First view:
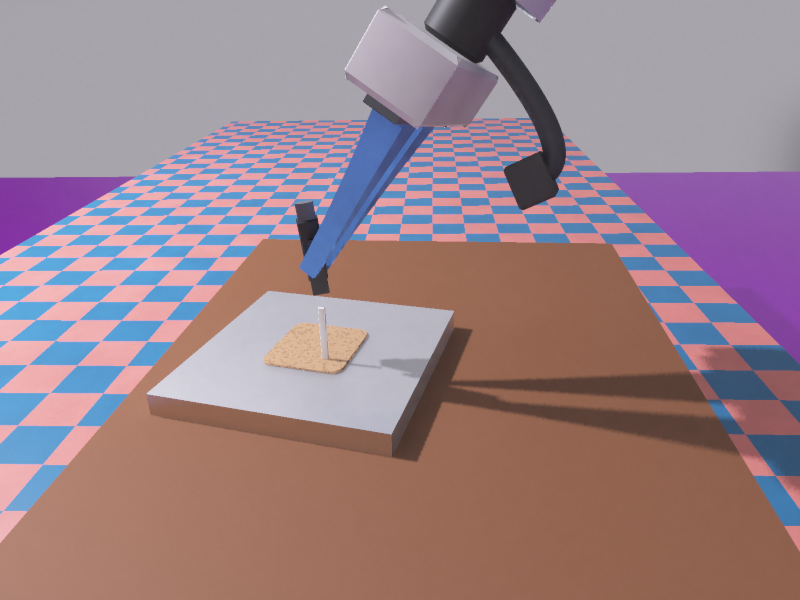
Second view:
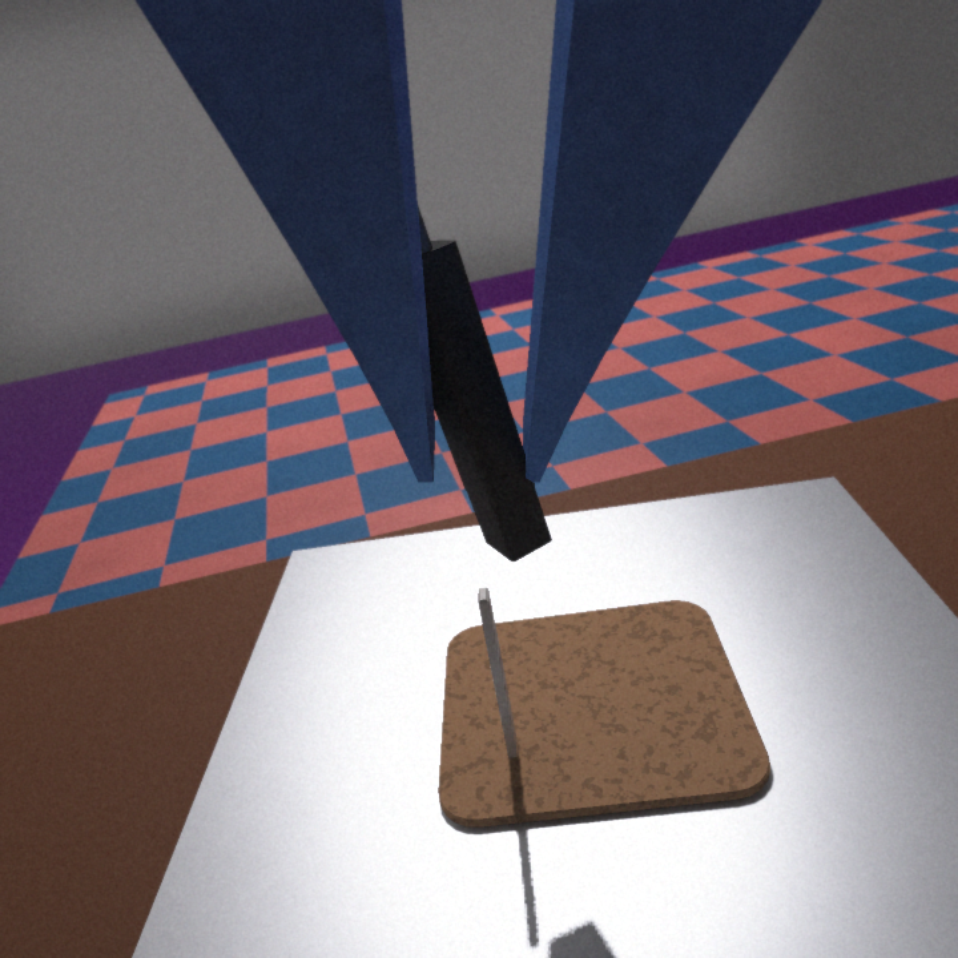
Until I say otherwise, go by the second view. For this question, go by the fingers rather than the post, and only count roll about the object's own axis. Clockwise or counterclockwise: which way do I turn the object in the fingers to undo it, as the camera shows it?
clockwise
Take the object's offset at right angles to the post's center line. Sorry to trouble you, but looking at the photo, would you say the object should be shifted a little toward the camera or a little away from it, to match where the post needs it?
toward
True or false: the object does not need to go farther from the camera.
True
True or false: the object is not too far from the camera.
False
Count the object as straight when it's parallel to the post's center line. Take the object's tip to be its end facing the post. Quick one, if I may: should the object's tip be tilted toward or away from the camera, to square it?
Away
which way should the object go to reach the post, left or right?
left
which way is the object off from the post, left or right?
right
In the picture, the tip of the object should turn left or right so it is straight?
left
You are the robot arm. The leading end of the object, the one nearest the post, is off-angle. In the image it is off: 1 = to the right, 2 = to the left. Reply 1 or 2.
1
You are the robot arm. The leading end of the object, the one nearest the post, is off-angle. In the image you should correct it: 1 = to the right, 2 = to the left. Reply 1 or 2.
2
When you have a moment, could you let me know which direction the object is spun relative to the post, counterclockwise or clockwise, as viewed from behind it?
Counterclockwise
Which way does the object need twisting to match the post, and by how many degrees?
Clockwise, 27°
